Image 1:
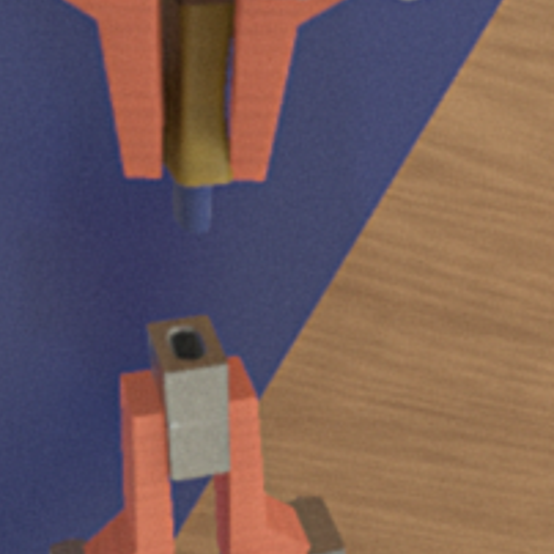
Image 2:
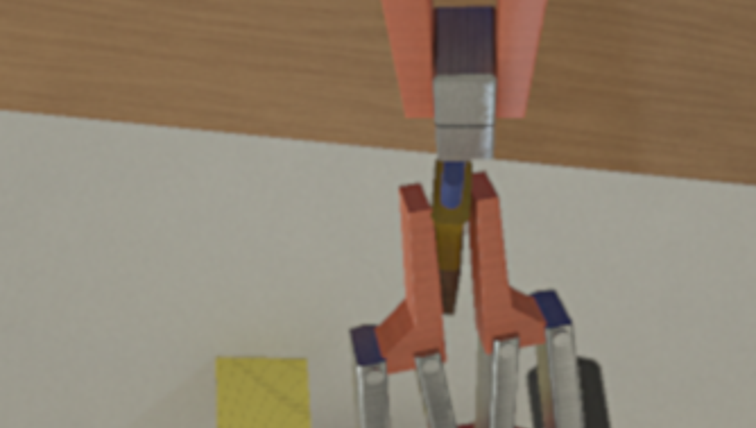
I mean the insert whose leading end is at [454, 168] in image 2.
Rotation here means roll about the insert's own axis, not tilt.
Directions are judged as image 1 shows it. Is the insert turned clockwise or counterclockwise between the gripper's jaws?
counterclockwise

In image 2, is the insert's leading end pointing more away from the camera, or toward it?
toward
